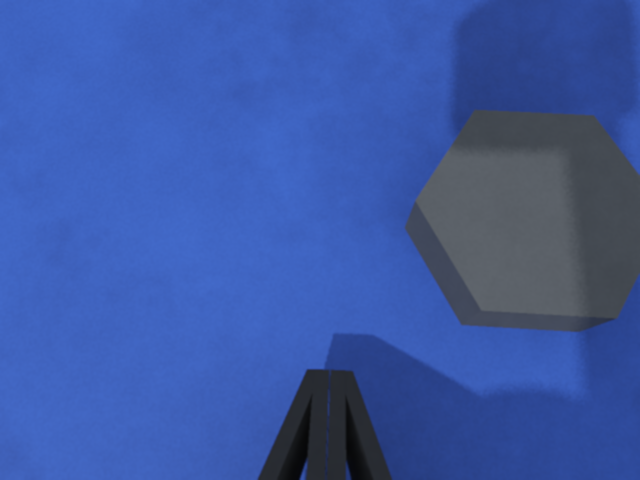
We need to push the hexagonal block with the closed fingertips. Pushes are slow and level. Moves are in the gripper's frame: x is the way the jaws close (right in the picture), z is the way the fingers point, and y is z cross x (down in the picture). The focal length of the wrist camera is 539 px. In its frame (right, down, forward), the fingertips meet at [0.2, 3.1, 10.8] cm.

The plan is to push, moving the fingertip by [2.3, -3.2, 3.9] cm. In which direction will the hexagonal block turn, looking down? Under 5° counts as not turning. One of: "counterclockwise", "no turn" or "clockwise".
clockwise
